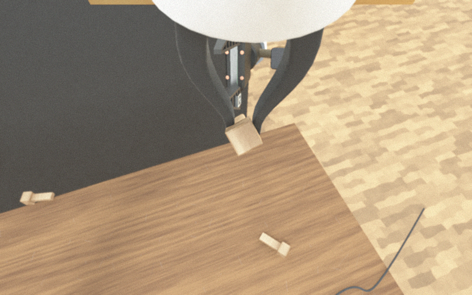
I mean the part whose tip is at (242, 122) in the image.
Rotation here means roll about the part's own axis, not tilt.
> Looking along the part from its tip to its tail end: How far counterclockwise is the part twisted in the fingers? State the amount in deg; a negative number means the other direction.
-28
